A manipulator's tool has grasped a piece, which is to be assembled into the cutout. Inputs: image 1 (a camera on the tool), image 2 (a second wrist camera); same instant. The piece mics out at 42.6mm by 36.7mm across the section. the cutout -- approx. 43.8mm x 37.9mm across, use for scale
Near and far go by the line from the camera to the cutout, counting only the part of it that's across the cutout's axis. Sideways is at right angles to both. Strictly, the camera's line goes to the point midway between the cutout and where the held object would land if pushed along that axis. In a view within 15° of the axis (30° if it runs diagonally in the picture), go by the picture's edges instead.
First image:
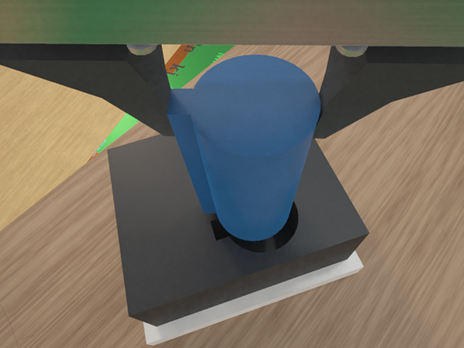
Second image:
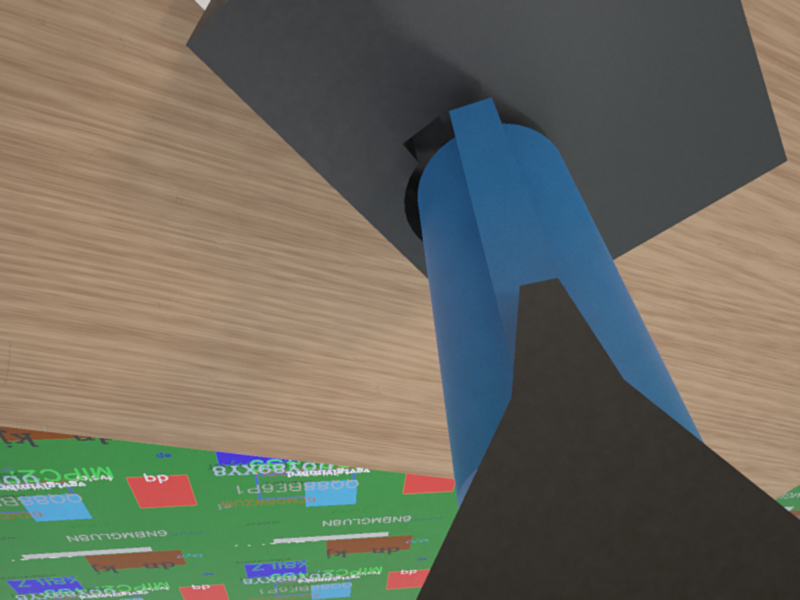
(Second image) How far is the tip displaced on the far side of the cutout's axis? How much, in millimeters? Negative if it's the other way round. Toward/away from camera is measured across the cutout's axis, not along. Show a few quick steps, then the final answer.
The second image: tip at (491,192), cutout at (476,198)
The first image: tip at (252,204), cutout at (260,215)
Let g be the gap along the axis, d the offset away from the second image's camera, and s the offset to the right in the second image
s ≈ 4.1 mm
In the second image it looks -0.1 mm out along the axis: 0.58 g + 0.82 d - 0.02 s = -0.1
In the first image it looks -3.8 mm across the axis (right is positive): 0.99 d - 0.12 s = -3.8
Solving: g = 4.7 mm, d = -3.3 mm
=> -3.3
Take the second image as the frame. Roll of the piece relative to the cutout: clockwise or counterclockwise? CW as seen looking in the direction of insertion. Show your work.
Across its tip, its midline runs from (421,212) to (564,171)
Matched to the cutout, that would run from (431,229) to (557,150)
So it's rolled about 20° clockwise
=> clockwise
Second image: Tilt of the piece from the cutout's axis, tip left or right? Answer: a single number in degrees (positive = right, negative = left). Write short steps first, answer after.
Tip at (491,192)
30 mm back along its center line: (515,273)
If it were straight, that would be at (523,269)
The difference has a component of 8.7 px left
At about 4.89 px/mm, that's 8.7 / 4.89 = 1.8 mm
Its back end leans asin(1.8 / 30) = 3° that way, so its tip points right
=> 3
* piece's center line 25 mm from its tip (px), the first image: (252,182)
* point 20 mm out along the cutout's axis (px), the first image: (260,197)
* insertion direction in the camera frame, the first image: [0.07, 0.52, 0.85]
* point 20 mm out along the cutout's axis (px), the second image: (493,244)
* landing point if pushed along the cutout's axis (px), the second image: (487,182)
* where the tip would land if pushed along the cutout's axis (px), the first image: (252,208)
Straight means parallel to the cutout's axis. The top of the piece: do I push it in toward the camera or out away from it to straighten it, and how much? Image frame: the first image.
Out away from the camera, 3 degrees
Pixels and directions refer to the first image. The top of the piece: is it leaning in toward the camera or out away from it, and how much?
In toward the camera, 3 degrees
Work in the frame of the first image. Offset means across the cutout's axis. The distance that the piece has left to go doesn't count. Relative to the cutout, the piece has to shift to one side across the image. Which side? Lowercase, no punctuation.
right
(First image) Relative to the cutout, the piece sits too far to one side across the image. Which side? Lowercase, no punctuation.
left
